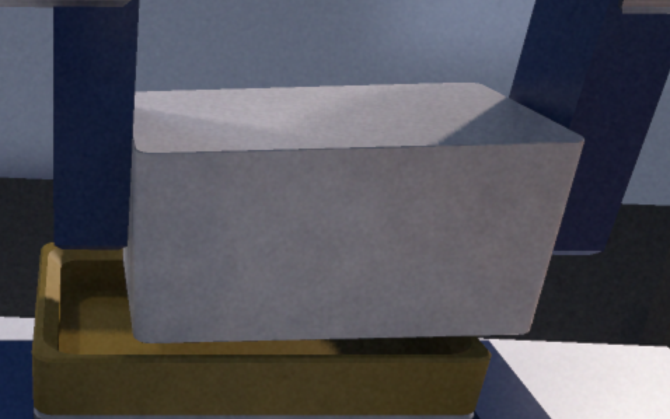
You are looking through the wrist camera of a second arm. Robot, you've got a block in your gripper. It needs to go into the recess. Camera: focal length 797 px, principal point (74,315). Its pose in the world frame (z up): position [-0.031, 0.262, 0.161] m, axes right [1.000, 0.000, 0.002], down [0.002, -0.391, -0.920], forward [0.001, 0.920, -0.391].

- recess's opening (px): (238,292)
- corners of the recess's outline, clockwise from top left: (60,248), (383,248), (463,346), (57,346)
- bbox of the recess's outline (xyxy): [57, 248, 463, 346]
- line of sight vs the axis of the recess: 63°
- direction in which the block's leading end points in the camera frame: [0.03, 0.87, 0.49]
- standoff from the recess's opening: 2 mm
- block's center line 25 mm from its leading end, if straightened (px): (333,115)
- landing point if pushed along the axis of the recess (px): (303,298)
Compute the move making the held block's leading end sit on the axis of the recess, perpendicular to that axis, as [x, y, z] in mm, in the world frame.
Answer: [-9.1, 2.1, 0.2]
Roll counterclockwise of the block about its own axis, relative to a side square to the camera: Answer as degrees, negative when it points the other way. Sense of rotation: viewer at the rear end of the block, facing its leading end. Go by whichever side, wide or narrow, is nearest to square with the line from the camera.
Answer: 17
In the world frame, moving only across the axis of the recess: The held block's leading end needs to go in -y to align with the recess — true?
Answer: no
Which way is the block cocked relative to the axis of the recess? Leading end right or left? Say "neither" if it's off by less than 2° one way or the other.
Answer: neither
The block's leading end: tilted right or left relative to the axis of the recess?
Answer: right
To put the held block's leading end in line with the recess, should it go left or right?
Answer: left
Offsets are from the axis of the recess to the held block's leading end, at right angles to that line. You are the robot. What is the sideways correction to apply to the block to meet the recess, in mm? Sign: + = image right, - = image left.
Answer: -9 mm
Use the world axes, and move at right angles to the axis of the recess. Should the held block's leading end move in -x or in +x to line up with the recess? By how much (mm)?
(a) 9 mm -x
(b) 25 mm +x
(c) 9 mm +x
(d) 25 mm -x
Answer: a
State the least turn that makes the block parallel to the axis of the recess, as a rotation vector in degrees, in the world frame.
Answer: [0, 2, 0]
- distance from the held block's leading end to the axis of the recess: 9 mm
